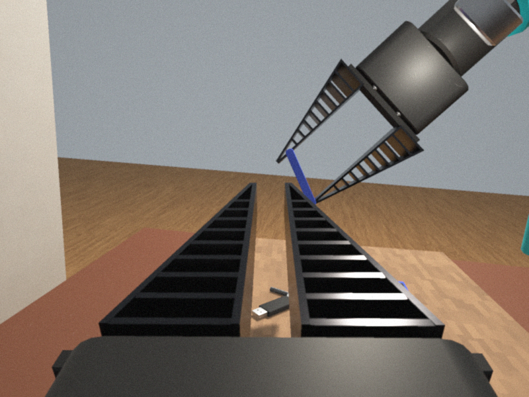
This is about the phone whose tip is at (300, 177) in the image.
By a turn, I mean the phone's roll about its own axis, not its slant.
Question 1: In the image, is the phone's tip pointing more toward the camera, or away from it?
toward
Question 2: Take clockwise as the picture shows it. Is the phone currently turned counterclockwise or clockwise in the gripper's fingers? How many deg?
18° clockwise
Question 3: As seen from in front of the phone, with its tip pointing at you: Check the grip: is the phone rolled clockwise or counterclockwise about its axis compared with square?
clockwise
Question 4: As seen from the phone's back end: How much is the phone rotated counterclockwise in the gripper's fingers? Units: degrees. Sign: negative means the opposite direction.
18
